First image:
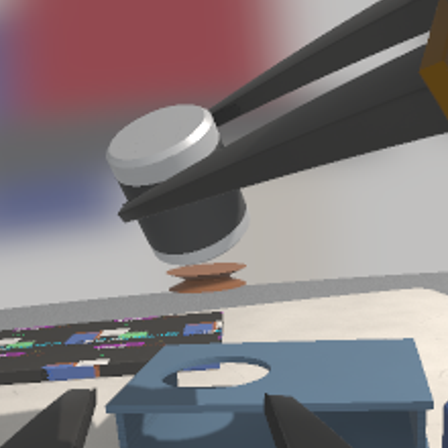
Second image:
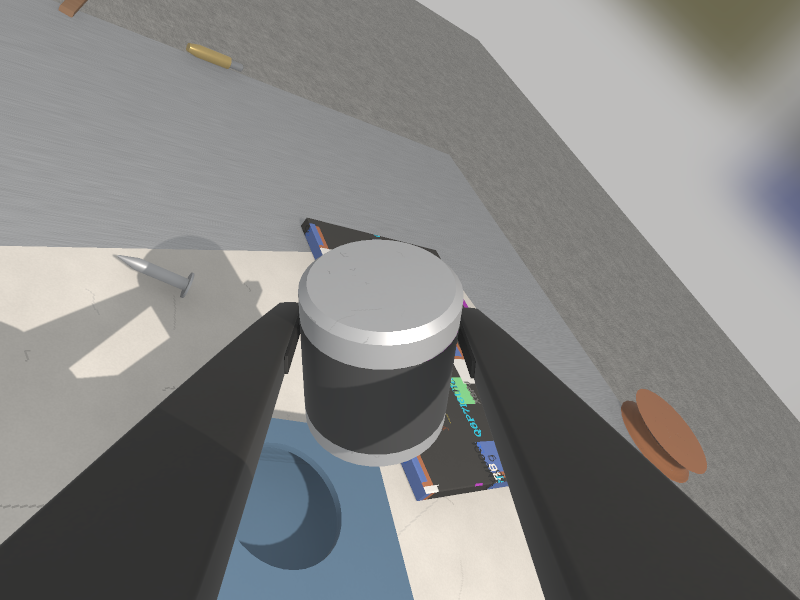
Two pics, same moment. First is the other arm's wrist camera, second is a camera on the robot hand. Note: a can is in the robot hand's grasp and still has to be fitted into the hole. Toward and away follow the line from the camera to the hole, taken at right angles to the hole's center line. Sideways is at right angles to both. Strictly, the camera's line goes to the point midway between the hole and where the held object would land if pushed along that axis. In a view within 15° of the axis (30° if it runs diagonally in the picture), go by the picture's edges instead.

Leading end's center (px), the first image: (202, 234)
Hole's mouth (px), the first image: (215, 371)
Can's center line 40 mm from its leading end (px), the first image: (163, 146)
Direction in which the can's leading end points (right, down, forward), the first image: [0.33, 0.63, 0.70]
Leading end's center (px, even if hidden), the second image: (375, 412)
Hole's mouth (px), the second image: (284, 502)
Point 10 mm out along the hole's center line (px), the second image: (300, 487)
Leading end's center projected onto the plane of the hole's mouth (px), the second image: (280, 502)
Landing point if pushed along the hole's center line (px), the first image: (214, 372)

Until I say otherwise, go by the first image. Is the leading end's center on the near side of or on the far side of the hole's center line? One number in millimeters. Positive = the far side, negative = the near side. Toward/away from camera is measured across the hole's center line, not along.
-1.5

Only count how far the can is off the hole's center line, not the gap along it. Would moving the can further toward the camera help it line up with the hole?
No

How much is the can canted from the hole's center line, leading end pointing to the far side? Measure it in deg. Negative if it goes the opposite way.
29

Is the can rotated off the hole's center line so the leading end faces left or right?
Right
